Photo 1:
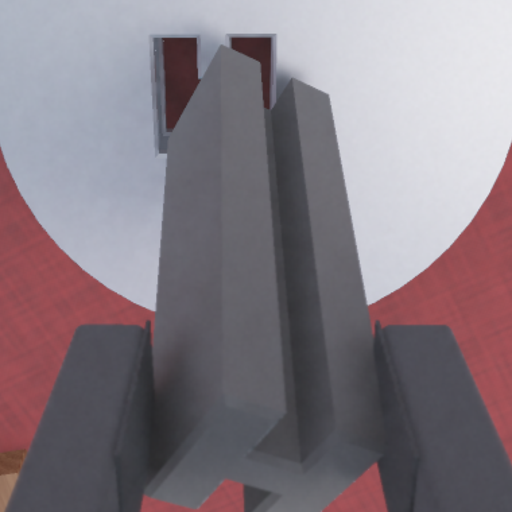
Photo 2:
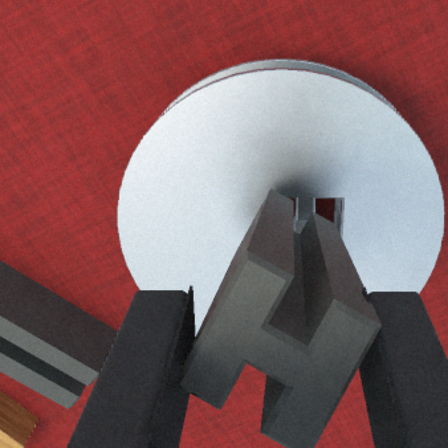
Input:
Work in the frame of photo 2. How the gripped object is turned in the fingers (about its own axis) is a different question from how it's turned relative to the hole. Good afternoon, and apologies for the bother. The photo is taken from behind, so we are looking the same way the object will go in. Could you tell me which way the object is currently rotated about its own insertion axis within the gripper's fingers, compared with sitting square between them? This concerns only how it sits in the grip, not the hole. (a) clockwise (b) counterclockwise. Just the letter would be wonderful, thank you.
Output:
a
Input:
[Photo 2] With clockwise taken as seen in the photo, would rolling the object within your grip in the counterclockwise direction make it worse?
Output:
No
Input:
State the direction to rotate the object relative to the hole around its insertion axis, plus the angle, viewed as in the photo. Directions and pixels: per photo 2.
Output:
counterclockwise, 28°
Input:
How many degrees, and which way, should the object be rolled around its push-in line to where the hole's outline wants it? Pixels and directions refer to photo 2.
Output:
28° counterclockwise.
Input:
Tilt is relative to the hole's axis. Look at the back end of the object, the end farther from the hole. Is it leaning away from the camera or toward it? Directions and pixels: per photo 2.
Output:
Toward it
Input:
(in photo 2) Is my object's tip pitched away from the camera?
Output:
Yes.
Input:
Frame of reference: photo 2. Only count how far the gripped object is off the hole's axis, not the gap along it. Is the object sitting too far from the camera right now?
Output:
No
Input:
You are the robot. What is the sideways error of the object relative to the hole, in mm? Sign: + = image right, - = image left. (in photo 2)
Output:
-8.9 mm
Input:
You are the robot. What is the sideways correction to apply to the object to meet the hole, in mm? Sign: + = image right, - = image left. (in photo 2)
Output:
+8.9 mm
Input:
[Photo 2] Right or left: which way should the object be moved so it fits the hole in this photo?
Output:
right
